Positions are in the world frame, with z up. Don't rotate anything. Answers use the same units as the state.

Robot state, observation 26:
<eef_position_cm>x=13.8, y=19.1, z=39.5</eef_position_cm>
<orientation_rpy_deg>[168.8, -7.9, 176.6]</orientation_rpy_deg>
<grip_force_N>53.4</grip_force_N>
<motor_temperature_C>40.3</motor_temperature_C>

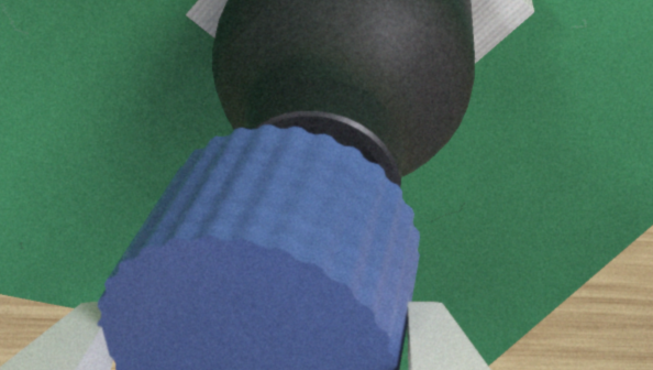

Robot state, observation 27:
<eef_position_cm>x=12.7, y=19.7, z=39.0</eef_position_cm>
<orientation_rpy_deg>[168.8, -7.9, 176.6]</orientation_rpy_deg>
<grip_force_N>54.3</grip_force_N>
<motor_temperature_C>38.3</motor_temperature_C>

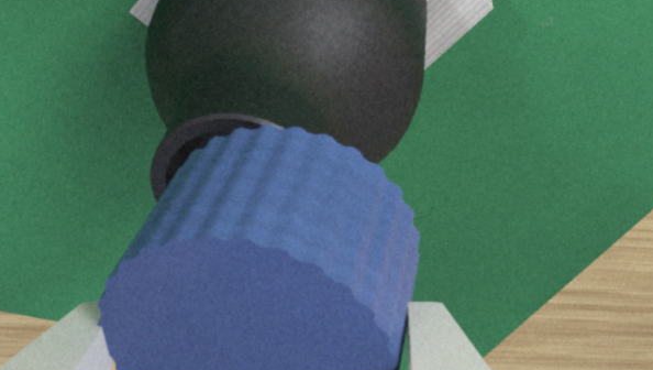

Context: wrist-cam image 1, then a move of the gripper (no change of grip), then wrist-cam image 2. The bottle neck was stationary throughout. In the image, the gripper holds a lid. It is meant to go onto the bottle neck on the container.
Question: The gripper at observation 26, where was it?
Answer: x=13.8, y=19.1, z=39.5
